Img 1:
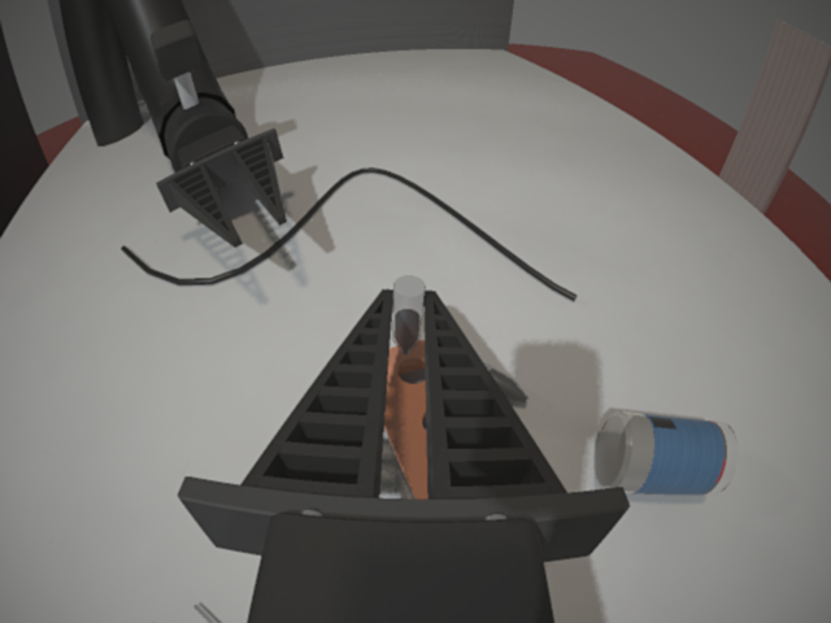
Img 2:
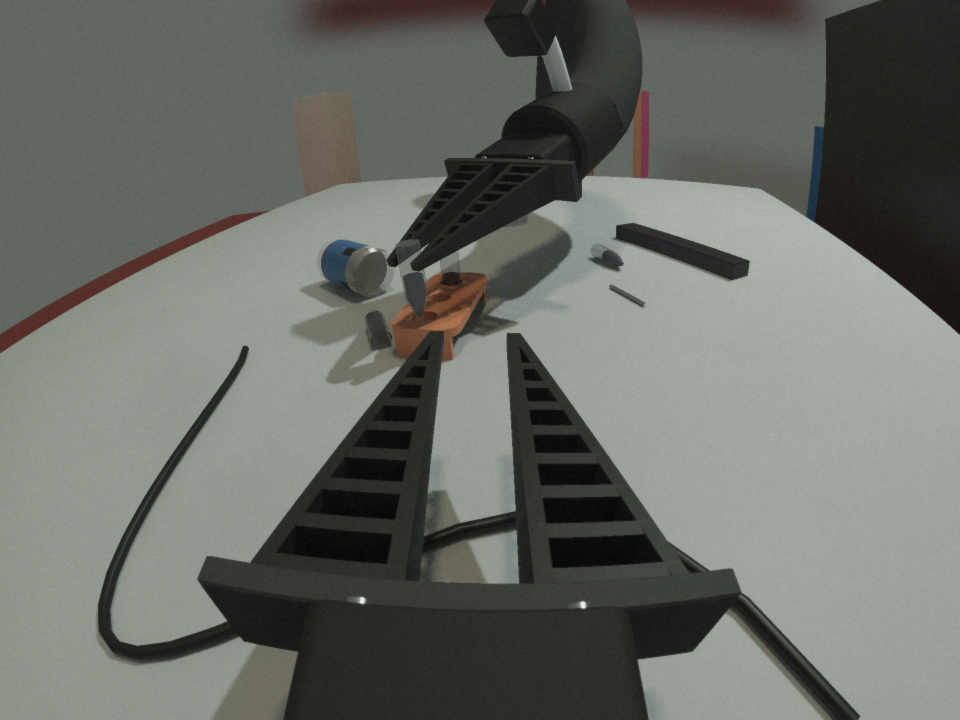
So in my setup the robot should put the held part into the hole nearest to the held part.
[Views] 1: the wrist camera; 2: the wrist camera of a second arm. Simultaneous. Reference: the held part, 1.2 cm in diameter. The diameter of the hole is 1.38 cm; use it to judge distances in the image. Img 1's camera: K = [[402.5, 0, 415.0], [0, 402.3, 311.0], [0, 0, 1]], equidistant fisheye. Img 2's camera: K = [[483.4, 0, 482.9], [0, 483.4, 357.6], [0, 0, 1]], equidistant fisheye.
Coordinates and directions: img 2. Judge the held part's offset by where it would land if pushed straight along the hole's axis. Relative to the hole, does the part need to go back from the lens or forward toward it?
Back from the lens, 7.7 mm.
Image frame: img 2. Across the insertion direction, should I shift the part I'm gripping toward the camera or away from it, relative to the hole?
I should shift it away from the camera.
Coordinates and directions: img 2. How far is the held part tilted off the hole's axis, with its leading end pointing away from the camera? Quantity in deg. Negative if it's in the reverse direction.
1
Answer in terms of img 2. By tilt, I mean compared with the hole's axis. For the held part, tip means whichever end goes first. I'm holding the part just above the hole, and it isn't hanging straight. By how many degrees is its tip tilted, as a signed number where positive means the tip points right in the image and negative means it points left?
3°
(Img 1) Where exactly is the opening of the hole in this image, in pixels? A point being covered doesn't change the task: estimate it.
(413, 370)
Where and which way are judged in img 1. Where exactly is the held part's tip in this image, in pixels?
(405, 352)
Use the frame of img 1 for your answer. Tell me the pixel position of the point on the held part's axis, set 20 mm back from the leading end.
(407, 322)
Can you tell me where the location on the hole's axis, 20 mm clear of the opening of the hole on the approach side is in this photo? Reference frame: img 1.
(414, 343)
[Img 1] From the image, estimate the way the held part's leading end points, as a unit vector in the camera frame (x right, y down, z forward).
[-0.06, 0.70, 0.72]
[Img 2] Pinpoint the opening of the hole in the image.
(424, 316)
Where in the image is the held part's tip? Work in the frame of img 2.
(420, 316)
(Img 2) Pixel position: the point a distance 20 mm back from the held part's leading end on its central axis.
(413, 281)
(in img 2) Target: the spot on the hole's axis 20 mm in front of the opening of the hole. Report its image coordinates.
(420, 281)
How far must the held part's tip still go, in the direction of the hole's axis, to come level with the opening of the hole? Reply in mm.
3.4 mm
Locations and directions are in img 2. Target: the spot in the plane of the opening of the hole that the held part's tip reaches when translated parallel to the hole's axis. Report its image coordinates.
(421, 323)
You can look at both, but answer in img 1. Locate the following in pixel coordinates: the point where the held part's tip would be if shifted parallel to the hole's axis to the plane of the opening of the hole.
(405, 357)
